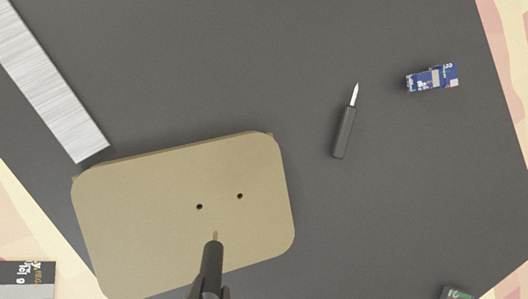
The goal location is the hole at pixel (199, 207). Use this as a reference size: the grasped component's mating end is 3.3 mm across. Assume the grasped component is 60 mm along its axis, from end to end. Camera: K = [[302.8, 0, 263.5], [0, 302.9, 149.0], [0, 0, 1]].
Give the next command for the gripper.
Swing the grasped component's back end 10° to the right and 5° nearer to the camera, pivoting on its leading end. Shift the grasped component 7 mm to the left and 7 mm nearer to the camera. Then push it straight in.
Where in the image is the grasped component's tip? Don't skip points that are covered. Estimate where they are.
[216, 230]
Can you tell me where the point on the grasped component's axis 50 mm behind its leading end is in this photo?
[208, 289]
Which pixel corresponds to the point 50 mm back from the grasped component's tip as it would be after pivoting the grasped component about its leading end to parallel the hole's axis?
[227, 275]
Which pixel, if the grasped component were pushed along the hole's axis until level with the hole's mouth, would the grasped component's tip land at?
[212, 214]
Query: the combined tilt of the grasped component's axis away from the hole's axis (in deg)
11°
